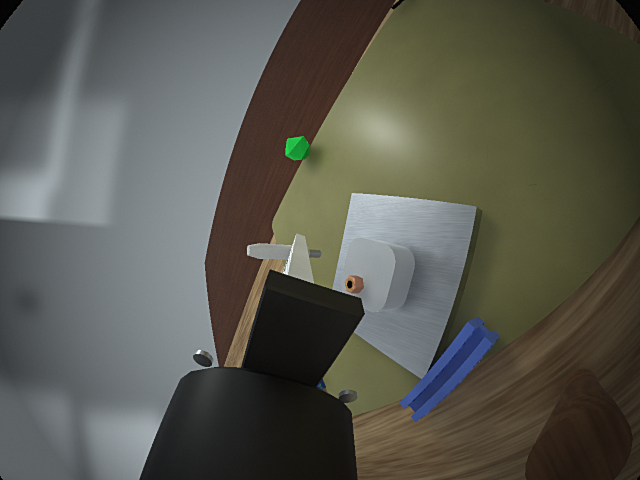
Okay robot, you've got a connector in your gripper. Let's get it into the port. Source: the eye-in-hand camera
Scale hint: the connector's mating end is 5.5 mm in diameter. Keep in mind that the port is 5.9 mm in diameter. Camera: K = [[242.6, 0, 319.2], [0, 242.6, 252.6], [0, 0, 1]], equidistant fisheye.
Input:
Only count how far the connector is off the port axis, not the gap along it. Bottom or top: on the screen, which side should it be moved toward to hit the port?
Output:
bottom
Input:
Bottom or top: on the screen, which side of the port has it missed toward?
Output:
top
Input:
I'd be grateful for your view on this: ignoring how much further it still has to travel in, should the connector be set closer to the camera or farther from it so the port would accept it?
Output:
closer
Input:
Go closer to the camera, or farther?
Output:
Closer.
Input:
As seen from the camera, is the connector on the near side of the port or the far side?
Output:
far
